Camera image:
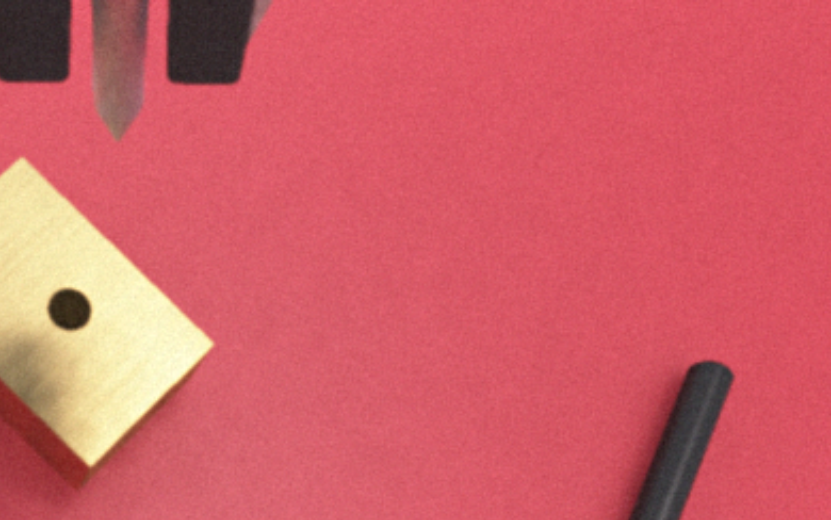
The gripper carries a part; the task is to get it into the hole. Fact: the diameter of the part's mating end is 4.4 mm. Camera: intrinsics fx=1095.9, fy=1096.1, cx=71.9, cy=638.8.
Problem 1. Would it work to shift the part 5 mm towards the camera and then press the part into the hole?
Not yet. Tilt the part's upper end 7.7° right and 6.5° away from the camera, pivoting on its tip. Then make that move, and slide it straight in.
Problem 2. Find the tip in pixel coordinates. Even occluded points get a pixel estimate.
(118, 138)
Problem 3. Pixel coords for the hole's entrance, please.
(69, 309)
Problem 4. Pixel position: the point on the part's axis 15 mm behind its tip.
(119, 41)
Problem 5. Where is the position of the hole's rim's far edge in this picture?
(75, 288)
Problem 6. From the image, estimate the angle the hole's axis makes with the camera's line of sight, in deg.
24.9°
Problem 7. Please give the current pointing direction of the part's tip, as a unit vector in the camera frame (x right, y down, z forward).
[0.03, 0.05, 1.00]
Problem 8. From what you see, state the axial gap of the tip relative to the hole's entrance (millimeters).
27 mm
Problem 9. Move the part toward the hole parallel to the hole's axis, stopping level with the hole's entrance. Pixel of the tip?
(79, 269)
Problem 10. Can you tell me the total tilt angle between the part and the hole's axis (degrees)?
10.0°
